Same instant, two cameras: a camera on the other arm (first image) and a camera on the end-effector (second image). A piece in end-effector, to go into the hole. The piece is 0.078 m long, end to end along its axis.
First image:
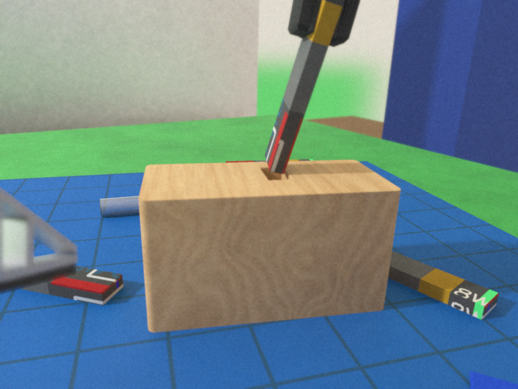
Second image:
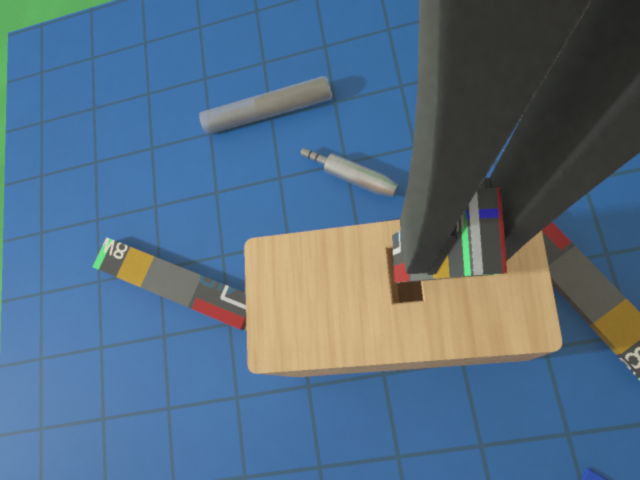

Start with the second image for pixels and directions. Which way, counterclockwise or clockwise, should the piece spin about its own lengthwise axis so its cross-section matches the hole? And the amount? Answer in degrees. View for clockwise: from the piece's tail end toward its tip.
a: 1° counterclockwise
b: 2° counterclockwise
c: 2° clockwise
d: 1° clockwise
b
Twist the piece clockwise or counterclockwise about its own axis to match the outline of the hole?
Counterclockwise
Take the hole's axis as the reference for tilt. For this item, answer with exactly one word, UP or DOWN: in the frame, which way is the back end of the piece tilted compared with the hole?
DOWN
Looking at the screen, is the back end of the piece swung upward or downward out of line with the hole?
downward
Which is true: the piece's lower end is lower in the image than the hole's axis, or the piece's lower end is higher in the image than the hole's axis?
Higher
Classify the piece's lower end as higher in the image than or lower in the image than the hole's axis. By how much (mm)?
4.4 mm higher
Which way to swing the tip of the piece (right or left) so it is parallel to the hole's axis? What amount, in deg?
13° right
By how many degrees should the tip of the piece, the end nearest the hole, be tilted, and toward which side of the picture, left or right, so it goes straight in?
13° to the right
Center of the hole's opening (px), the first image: [275, 173]
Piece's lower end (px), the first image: [273, 165]
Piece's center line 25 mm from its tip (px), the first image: [292, 108]
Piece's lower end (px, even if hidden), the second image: [403, 258]
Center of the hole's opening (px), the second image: [404, 273]
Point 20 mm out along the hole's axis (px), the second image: [400, 259]
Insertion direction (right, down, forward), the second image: [0.22, 0.26, 0.94]
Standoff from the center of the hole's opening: 2.0 mm
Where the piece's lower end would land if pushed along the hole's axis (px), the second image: [403, 259]
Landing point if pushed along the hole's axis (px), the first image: [273, 169]
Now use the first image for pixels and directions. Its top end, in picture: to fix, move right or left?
left
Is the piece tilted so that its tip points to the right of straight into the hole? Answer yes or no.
no
